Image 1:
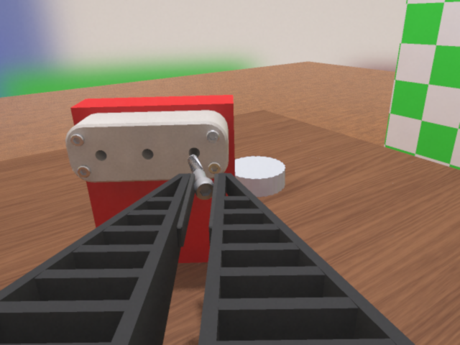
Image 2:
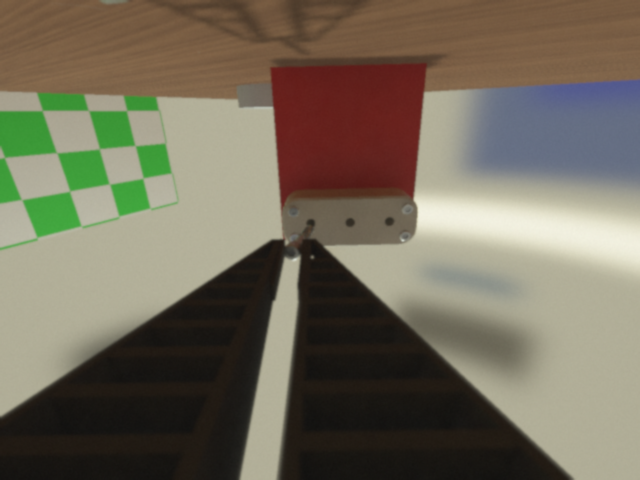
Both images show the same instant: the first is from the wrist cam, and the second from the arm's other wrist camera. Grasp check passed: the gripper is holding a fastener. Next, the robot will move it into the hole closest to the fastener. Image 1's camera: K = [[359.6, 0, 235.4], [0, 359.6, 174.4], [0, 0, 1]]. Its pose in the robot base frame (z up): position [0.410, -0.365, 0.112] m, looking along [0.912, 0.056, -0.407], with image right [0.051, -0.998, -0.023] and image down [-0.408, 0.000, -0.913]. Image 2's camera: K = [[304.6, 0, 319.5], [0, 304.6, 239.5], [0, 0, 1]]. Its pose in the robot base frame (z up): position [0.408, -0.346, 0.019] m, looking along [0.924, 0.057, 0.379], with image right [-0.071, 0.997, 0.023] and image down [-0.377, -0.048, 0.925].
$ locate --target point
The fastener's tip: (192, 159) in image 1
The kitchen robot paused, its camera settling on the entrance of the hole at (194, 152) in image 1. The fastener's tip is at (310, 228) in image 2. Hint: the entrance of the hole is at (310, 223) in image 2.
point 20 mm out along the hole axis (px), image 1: (188, 174)
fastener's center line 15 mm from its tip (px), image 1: (199, 176)
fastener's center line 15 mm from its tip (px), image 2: (299, 241)
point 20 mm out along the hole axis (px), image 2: (309, 240)
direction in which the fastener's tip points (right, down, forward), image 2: [0.23, -0.36, 0.90]
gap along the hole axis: 7.1 mm
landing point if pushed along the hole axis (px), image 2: (310, 223)
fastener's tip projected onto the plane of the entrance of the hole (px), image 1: (194, 152)

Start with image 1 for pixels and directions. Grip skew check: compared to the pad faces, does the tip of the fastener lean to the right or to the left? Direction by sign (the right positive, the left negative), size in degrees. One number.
-14.0

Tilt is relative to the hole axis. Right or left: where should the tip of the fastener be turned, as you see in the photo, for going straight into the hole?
right

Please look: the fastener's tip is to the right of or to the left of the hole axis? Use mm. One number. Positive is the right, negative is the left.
0.1
